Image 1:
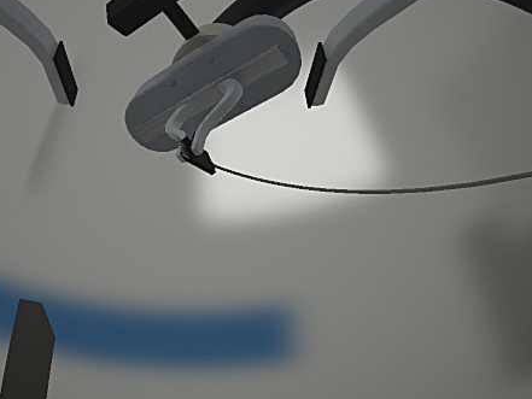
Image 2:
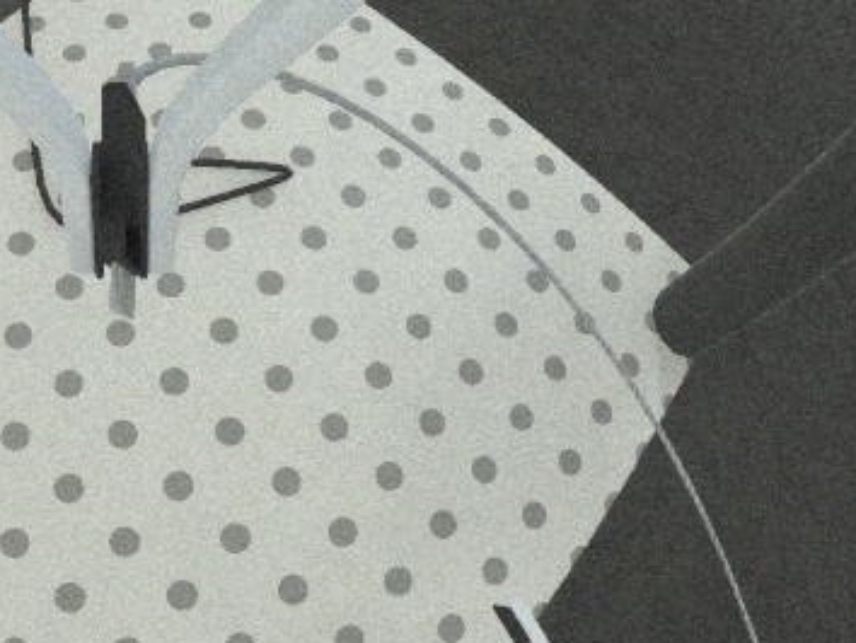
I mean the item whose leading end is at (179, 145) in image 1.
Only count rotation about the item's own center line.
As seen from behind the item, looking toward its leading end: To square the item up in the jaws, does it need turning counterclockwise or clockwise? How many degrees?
counterclockwise, 9.5°
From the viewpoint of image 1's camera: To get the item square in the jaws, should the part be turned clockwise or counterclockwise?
clockwise
